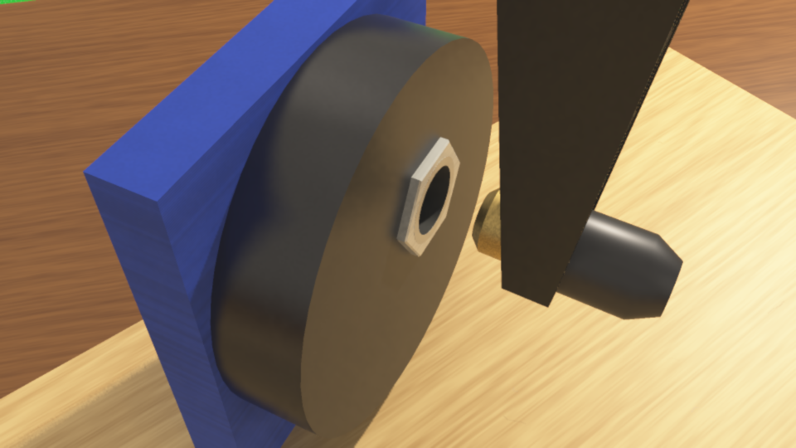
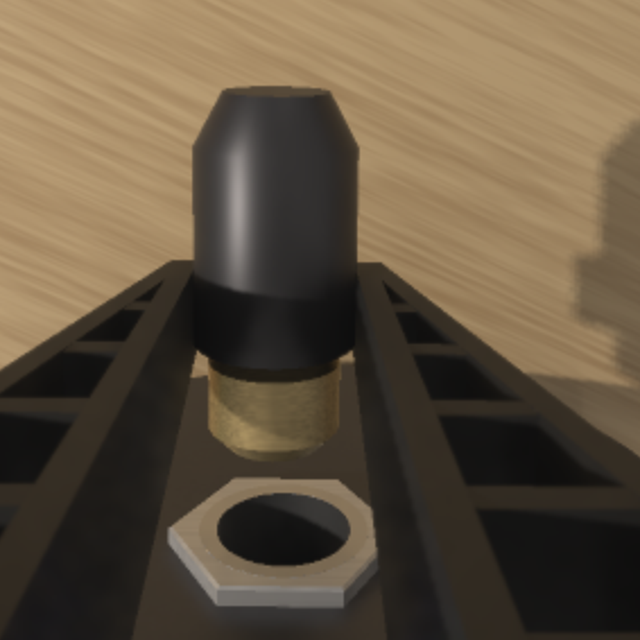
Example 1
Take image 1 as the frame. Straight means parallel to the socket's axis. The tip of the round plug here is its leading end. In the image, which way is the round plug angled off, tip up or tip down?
Tip up
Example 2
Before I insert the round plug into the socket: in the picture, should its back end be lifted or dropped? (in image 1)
Lifted
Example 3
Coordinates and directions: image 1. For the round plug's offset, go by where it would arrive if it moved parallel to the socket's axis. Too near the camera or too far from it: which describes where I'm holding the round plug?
Too far from it.
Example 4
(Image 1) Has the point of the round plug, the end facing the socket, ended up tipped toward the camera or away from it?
Toward the camera
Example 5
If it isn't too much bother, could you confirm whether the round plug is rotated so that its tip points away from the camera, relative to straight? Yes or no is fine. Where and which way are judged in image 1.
No
